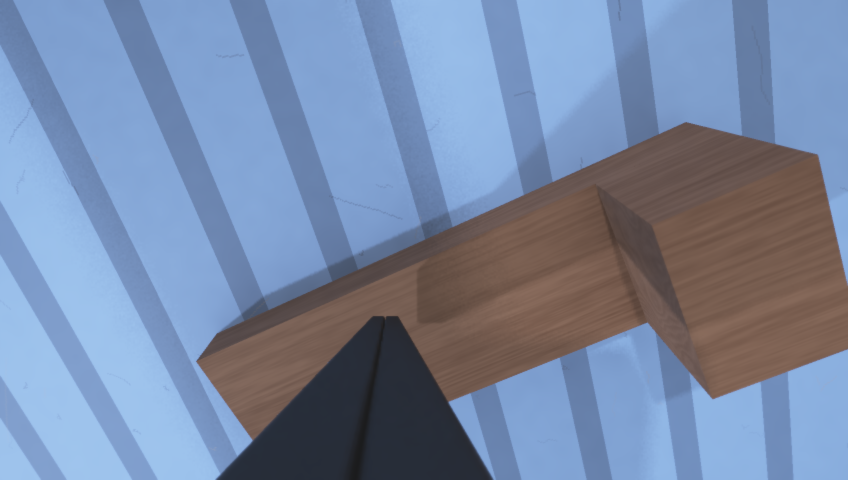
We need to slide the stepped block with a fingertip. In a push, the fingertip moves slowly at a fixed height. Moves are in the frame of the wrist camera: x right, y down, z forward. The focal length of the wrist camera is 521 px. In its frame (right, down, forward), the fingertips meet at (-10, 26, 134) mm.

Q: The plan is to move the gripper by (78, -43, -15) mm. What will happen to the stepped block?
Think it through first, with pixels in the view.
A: The push goes from (386, 340) to (723, 162).
In the view, it goes mostly right.
The center of mass is at (531, 294). Projected to the push's height, it's at (538, 309).
The push's line passes above the center of mass.
Pushing right, above the center of mass, turns it clockwise.
Answer: It slides, and turns clockwise by about 15° (seen from above).
